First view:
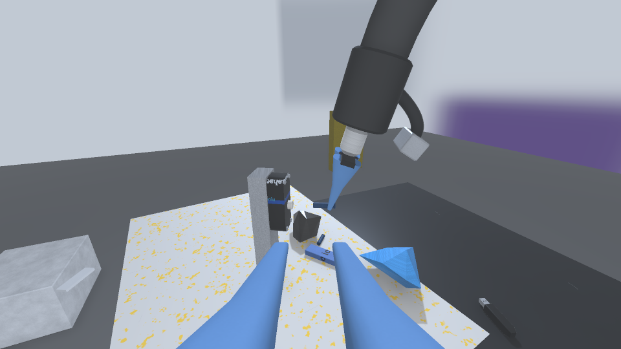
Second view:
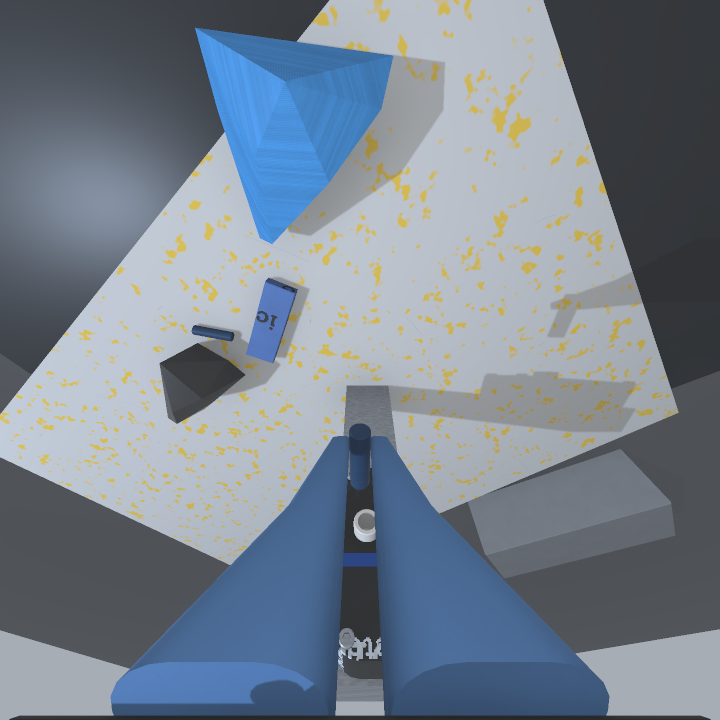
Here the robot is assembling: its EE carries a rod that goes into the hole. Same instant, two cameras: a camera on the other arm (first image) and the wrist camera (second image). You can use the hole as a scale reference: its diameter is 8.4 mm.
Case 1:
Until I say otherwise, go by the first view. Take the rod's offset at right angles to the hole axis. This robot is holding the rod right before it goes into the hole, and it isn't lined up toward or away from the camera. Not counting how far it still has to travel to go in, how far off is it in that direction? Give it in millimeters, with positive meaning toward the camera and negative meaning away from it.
-3.0 mm
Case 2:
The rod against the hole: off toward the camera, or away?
away
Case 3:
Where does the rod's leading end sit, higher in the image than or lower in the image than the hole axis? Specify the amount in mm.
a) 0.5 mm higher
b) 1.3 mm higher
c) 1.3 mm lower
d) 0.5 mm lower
b
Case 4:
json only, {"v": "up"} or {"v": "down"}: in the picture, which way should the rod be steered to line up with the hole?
{"v": "down"}
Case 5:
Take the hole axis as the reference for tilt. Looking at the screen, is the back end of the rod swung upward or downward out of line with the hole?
upward
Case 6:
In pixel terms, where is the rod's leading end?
(313, 205)
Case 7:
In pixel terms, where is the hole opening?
(292, 204)
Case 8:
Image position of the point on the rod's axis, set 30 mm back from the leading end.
(335, 205)
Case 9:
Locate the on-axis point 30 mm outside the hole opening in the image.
(314, 206)
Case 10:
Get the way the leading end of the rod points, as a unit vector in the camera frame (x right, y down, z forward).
[-0.99, -0.01, 0.16]
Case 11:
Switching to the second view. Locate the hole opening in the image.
(366, 521)
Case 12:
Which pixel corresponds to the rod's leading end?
(359, 481)
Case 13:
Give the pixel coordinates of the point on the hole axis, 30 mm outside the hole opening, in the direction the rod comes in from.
(367, 479)
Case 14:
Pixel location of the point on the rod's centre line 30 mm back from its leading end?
(360, 431)
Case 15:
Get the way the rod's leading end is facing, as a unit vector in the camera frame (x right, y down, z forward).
[0.00, 0.83, 0.56]
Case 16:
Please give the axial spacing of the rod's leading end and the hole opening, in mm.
28.2 mm
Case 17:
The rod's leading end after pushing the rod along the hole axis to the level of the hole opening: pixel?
(359, 520)
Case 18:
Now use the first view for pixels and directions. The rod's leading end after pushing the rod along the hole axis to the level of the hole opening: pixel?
(293, 203)
